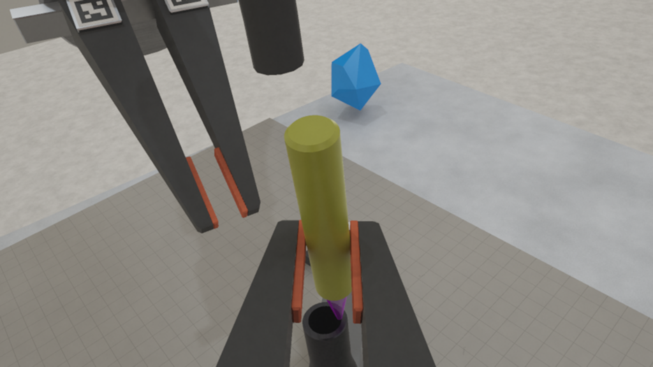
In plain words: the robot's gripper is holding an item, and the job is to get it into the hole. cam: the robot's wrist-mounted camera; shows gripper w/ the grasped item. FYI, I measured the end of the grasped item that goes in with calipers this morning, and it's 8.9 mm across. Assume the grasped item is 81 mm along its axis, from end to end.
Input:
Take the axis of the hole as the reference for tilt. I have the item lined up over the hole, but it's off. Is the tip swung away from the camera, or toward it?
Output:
Away from the camera.

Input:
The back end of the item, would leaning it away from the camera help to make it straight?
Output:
Yes

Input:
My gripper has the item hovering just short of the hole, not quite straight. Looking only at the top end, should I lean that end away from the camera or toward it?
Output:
Away from the camera.

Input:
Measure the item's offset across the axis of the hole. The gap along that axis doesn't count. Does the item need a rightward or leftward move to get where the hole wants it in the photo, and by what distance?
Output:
Leftward, 5 mm

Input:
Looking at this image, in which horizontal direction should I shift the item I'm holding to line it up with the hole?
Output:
To the left.
